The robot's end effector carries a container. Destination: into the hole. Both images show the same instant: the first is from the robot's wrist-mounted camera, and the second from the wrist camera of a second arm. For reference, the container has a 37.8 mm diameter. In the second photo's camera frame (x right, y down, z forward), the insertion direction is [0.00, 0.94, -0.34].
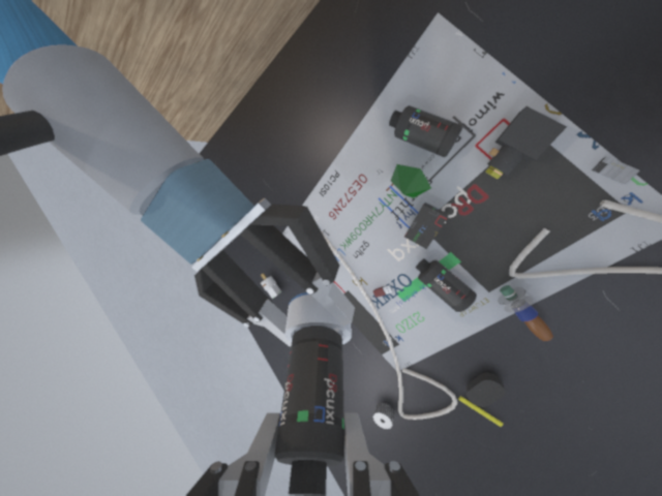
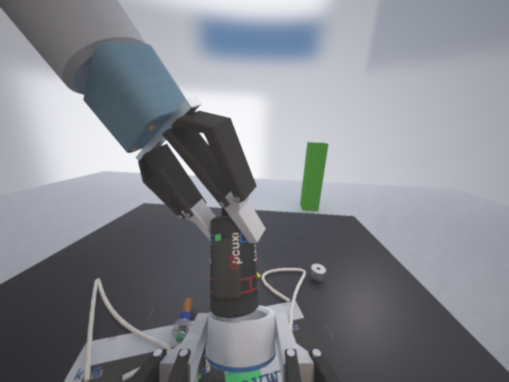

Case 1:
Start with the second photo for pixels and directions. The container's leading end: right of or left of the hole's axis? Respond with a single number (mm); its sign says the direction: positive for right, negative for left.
-6

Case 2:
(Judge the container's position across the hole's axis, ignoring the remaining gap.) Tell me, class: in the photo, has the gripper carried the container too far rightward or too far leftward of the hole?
It has carried it too far leftward.

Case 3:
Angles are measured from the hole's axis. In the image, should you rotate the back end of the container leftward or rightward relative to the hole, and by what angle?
Rightward, 4°

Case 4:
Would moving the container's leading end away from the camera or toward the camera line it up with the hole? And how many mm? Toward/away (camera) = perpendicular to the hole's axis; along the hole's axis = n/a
5 mm away

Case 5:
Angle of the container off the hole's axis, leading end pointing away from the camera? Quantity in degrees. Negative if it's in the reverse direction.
+5

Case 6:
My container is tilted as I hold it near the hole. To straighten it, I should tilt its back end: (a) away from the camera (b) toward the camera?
a

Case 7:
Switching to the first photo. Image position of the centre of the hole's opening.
(318, 336)

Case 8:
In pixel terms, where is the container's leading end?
(317, 337)

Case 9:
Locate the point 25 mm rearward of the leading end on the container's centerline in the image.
(315, 372)

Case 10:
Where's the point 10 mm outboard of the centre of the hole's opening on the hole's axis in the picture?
(317, 349)

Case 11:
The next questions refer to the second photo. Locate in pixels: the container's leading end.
(234, 308)

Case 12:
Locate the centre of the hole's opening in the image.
(242, 312)

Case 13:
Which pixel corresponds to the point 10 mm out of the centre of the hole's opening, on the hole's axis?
(242, 297)

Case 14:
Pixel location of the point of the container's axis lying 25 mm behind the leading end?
(234, 274)

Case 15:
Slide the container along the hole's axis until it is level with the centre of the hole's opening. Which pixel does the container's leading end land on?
(234, 314)

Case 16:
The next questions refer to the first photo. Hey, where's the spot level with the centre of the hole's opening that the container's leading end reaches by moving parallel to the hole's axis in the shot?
(317, 332)

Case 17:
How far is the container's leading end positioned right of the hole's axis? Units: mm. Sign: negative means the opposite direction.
0
